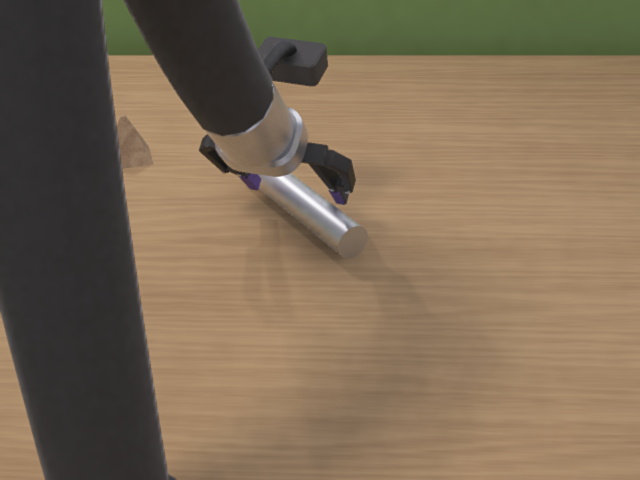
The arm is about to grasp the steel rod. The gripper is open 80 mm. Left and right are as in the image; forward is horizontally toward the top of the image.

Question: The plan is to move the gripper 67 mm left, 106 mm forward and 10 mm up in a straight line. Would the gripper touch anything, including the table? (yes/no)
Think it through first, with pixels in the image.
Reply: Path of the gripper's tip: (298, 190) to (237, 133)
Height above the table: 27 mm to 37 mm
Nothing is in the way.
Answer: no
